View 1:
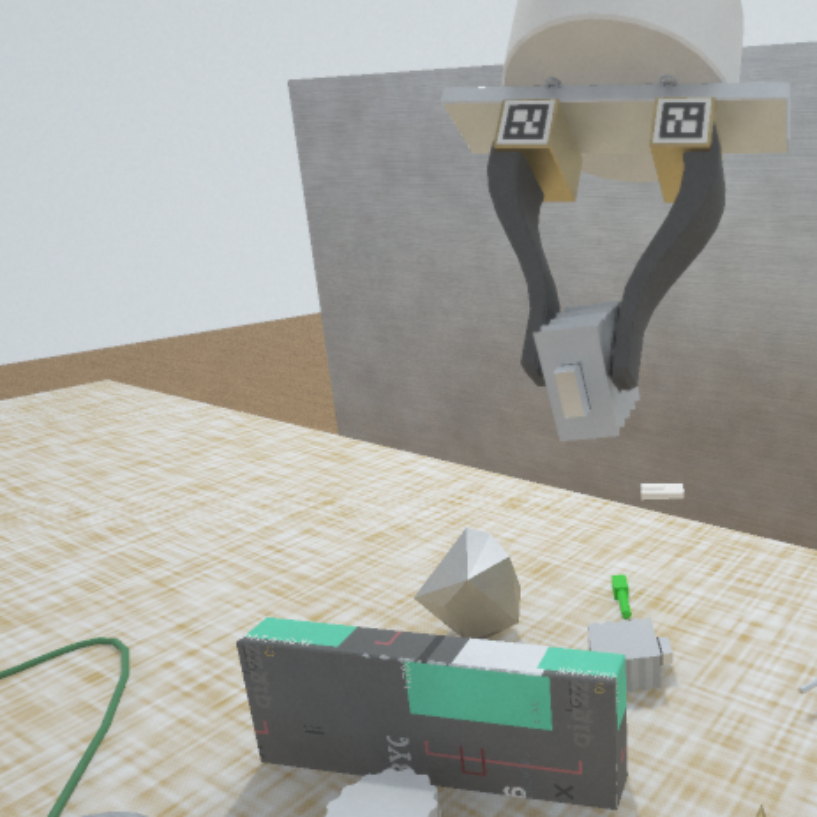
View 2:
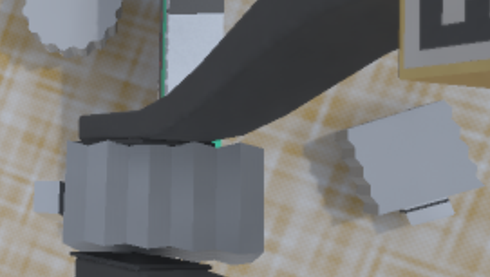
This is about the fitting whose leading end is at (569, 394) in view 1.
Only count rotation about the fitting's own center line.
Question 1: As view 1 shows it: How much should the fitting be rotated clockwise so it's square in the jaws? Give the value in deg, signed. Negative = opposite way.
9
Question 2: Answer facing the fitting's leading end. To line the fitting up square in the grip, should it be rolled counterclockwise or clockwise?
Clockwise
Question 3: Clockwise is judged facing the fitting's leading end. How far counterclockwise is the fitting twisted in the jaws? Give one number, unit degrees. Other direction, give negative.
9
